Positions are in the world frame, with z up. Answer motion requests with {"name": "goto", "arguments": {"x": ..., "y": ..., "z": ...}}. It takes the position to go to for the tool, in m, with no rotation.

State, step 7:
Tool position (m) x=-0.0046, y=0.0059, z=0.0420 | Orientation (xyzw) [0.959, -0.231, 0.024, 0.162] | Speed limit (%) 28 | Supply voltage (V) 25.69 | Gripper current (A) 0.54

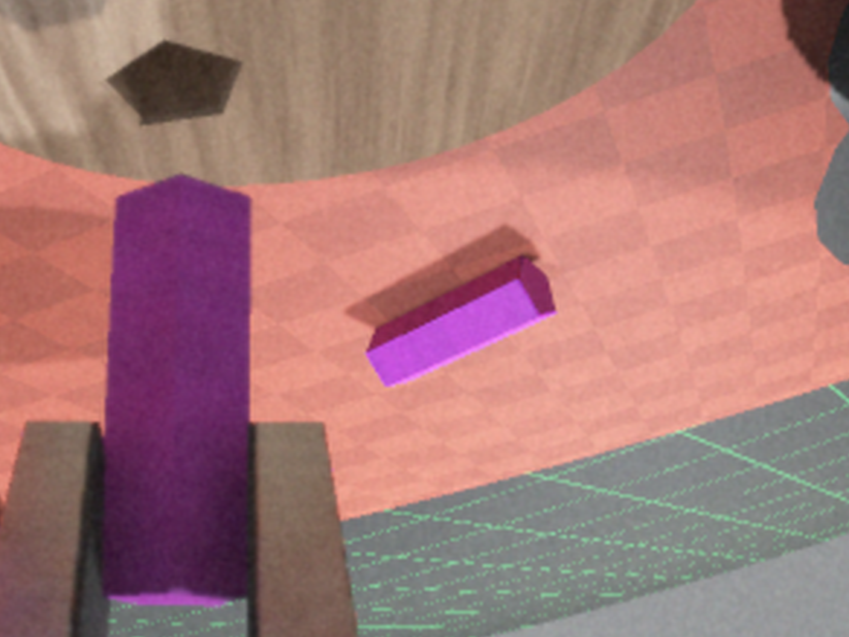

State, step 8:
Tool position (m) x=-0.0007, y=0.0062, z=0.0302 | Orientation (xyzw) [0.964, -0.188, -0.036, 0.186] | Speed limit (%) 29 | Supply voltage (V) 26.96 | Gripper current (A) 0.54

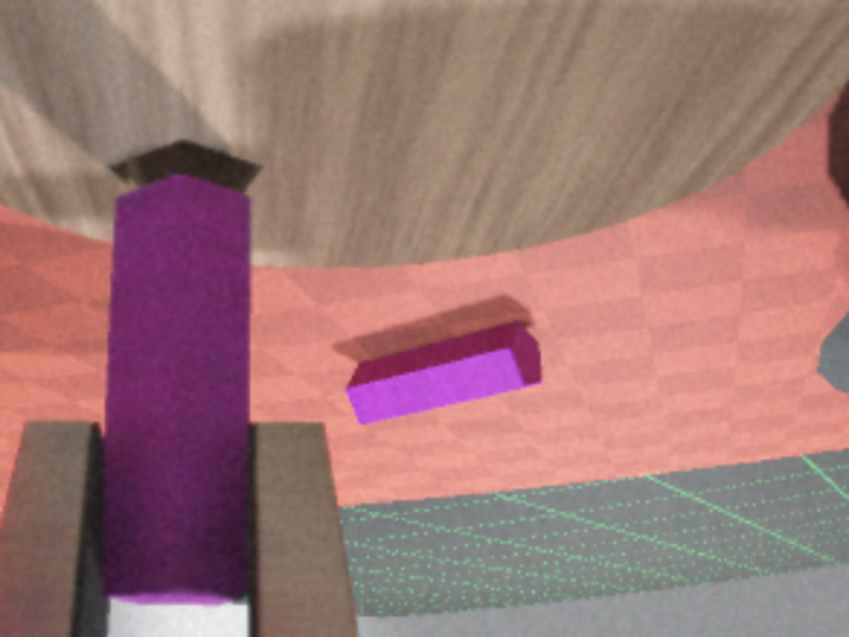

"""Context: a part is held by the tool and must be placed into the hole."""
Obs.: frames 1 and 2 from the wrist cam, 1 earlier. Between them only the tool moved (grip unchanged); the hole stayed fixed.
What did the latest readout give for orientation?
[0.964, -0.188, -0.036, 0.186]
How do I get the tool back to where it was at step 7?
{"name": "goto", "arguments": {"x": -0.0046, "y": 0.0059, "z": 0.0420}}
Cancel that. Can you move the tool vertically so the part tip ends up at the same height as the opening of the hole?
{"name": "goto", "arguments": {"x": -0.0007, "y": 0.0062, "z": 0.0273}}
